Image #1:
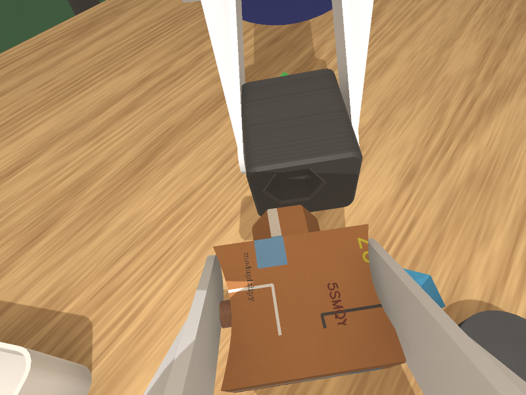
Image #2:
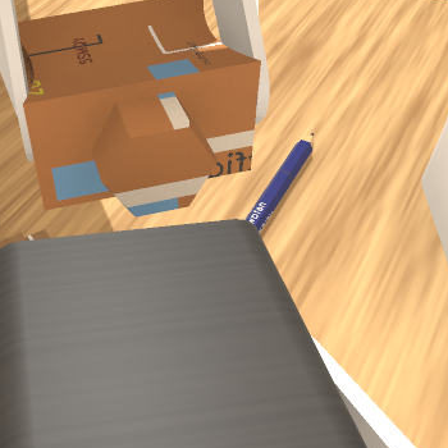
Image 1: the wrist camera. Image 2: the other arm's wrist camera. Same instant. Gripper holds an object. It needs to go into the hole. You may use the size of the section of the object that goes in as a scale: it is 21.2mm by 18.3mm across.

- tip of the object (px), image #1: (284, 220)
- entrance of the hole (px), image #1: (294, 187)
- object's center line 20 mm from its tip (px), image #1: (295, 281)
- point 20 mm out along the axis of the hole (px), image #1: (302, 235)
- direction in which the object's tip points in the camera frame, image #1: [-0.13, -0.83, 0.54]
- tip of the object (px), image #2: (161, 174)
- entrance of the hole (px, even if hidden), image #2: (149, 289)
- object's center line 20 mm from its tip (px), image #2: (135, 115)
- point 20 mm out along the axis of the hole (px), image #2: (127, 211)
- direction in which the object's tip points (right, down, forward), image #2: [0.19, 0.68, -0.71]
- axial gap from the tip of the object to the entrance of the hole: 18 mm
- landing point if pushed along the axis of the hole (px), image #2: (187, 243)
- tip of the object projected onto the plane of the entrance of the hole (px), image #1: (277, 175)

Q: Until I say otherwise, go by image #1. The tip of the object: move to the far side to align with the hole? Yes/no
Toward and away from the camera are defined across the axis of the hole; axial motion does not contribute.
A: yes

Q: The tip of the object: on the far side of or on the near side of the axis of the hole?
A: near side

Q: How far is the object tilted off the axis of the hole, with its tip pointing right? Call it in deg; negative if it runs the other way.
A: -2

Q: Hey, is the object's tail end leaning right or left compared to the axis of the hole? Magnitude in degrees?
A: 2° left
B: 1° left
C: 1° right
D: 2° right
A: D

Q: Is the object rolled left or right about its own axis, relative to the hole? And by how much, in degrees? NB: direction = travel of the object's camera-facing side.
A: 5° right

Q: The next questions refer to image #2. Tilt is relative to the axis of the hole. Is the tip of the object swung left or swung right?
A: It's swung right.

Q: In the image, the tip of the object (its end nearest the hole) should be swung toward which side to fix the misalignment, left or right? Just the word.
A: left
